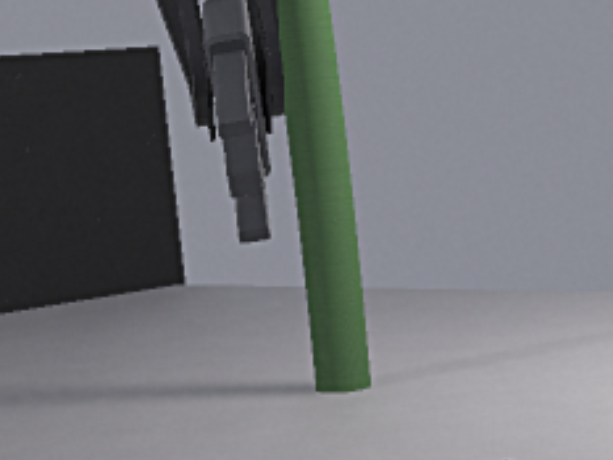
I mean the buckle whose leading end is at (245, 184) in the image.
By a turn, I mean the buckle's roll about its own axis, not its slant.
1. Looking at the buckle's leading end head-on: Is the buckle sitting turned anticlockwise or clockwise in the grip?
Anticlockwise

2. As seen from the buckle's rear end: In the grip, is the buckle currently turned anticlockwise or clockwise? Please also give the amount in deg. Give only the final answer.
6.1° clockwise

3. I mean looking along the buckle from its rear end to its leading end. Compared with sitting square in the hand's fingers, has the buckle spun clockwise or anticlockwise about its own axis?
Clockwise

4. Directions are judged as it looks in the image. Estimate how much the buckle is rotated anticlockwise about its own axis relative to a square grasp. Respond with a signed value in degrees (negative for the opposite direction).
6.1
